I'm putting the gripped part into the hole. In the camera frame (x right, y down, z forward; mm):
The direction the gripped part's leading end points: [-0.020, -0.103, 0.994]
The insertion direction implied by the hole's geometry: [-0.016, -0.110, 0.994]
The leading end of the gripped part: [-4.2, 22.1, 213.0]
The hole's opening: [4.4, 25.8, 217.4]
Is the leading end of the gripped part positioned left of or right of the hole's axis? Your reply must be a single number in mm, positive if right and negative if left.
-8.6

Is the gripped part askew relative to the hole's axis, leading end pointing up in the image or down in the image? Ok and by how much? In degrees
down, 0.4°

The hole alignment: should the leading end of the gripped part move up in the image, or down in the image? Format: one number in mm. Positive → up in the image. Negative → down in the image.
-4.1

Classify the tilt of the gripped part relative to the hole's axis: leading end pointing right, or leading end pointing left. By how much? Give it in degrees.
left, 0.2°
